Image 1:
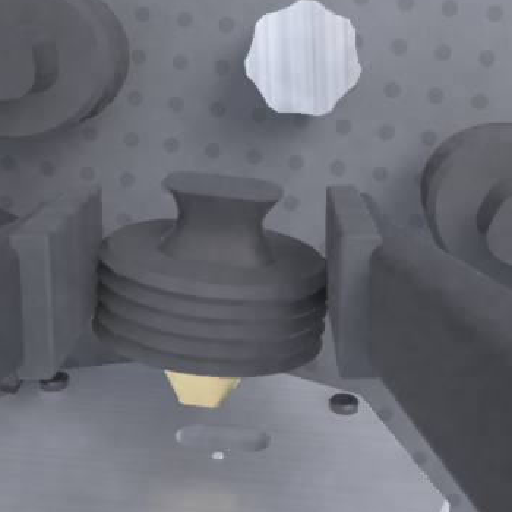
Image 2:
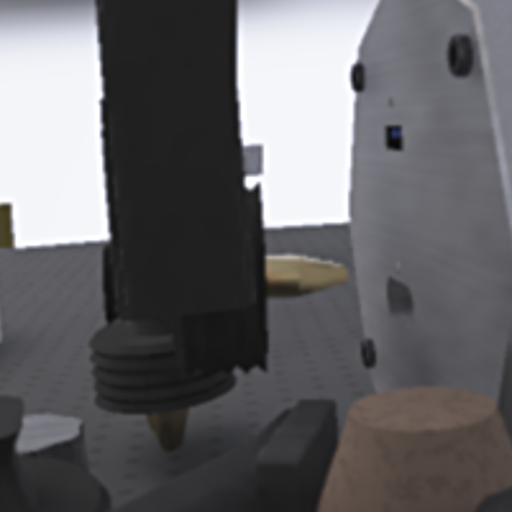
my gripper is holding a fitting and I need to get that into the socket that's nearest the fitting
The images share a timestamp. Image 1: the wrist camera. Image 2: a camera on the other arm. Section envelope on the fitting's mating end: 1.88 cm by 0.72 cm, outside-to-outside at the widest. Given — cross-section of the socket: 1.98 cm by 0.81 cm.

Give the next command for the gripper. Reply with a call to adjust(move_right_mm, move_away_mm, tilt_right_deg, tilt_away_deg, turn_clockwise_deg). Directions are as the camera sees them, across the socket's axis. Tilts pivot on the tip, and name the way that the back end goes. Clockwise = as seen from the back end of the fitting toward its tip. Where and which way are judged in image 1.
adjust(4.9, 6.3, -5, 3, 5)
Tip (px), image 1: (200, 401)
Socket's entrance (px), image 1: (223, 437)
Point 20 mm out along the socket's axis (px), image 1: (226, 346)
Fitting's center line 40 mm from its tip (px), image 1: (222, 207)
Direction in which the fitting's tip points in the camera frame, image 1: [-0.12, 0.97, 0.20]
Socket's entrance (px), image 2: (399, 301)
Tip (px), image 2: (344, 273)
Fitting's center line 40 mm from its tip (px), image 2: (131, 282)
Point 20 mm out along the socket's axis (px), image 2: (299, 311)
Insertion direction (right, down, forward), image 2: [0.94, -0.10, 0.32]
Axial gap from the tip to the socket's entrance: 12 mm
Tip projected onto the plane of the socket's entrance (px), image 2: (403, 269)
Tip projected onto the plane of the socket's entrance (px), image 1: (198, 455)
